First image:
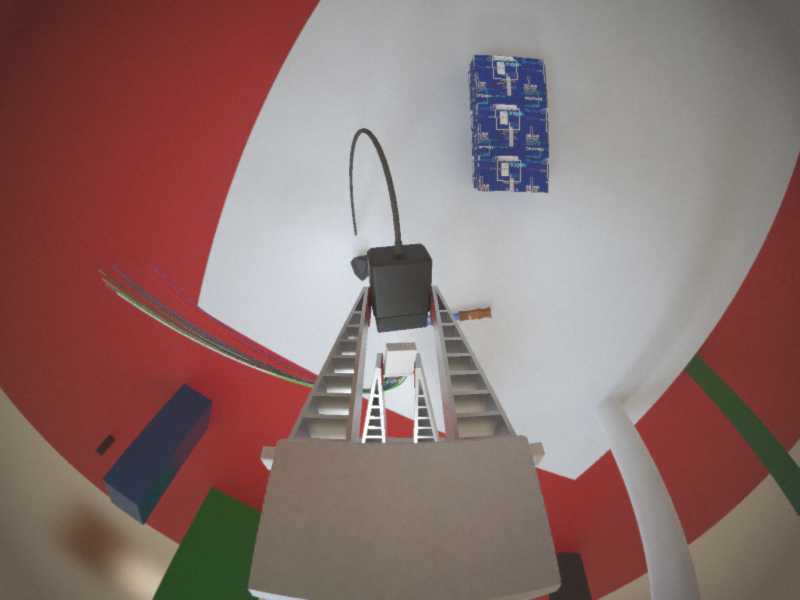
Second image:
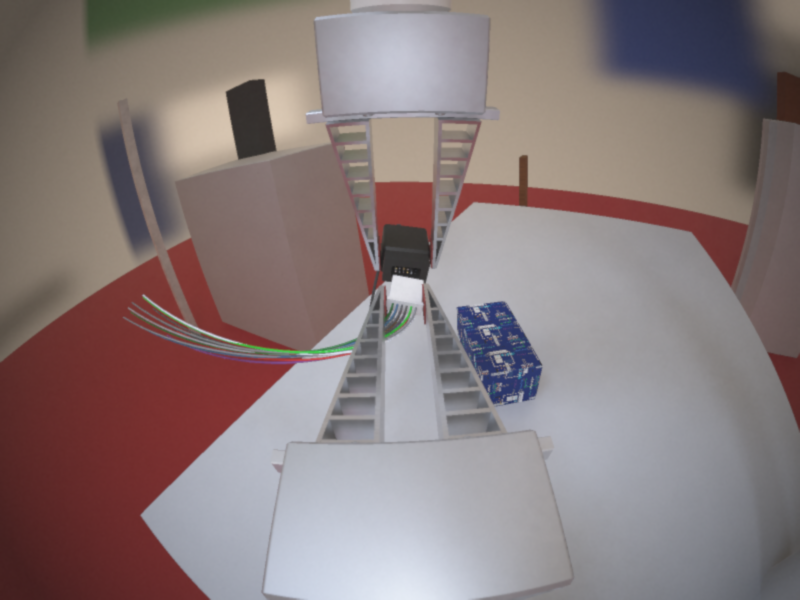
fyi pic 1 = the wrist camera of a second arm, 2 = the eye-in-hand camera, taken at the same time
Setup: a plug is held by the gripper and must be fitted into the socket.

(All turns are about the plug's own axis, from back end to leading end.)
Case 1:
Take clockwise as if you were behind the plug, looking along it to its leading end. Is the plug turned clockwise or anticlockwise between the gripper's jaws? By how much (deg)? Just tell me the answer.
Clockwise, 11.2°
